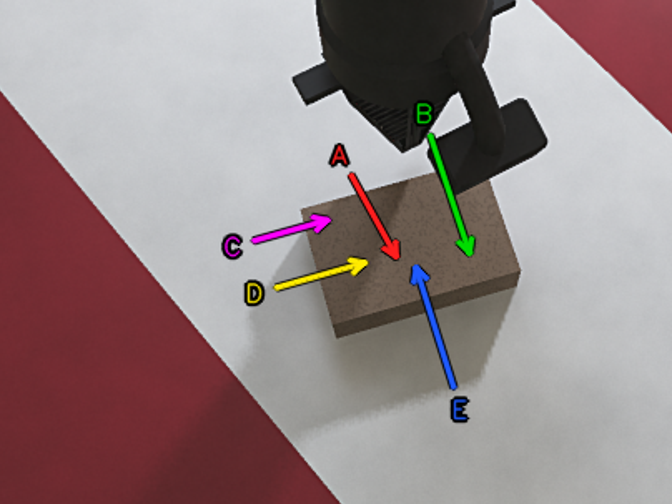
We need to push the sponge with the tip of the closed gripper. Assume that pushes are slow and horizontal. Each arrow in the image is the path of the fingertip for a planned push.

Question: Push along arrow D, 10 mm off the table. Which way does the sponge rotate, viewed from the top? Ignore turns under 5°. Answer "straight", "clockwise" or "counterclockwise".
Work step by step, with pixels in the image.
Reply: The push goes from [276, 287] to [364, 262].
In the image, it goes mostly right.
The center of mass is at [409, 248].
The push's line passes through the center of mass.
Pushing right, through the center of mass, slides it with almost no turn.
Answer: straight
